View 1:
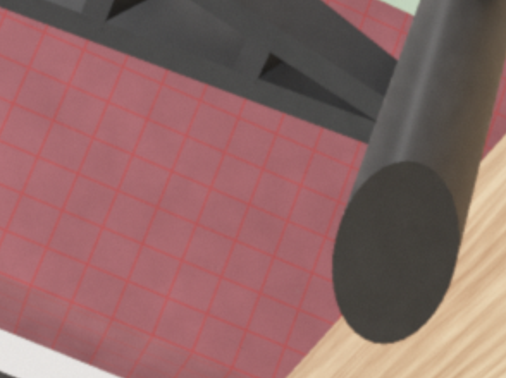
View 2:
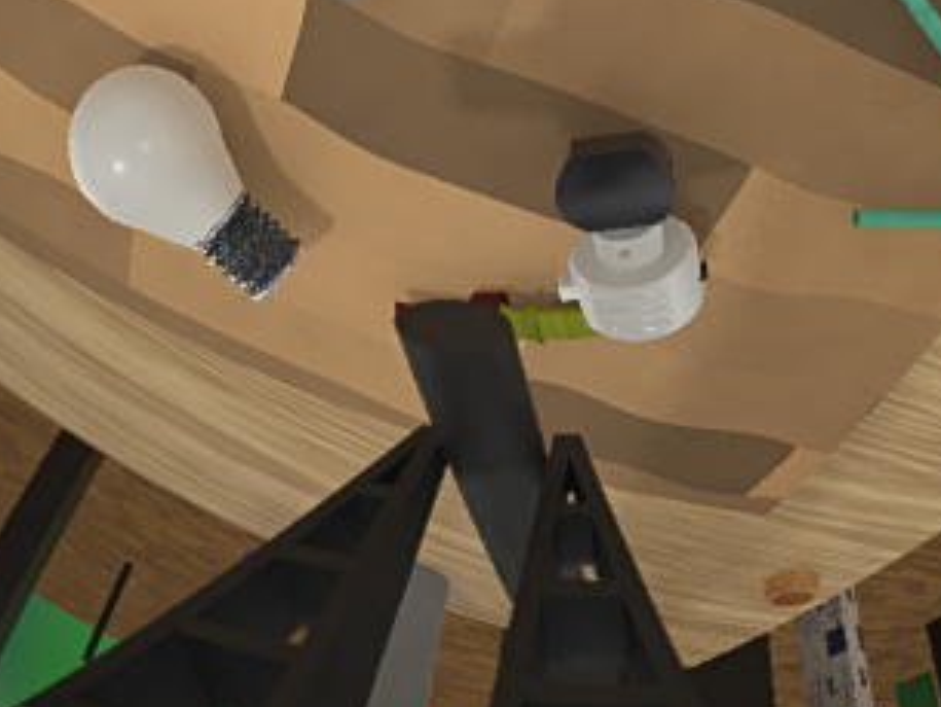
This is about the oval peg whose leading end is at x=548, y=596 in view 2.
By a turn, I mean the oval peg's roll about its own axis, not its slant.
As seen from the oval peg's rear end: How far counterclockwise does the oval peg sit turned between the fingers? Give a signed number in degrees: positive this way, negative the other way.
-13

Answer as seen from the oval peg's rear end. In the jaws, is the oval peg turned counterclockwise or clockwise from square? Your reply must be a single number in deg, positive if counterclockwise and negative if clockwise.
-13

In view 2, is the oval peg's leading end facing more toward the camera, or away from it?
Away

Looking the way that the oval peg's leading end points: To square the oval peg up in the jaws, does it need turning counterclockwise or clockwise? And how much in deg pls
Counterclockwise, 13°
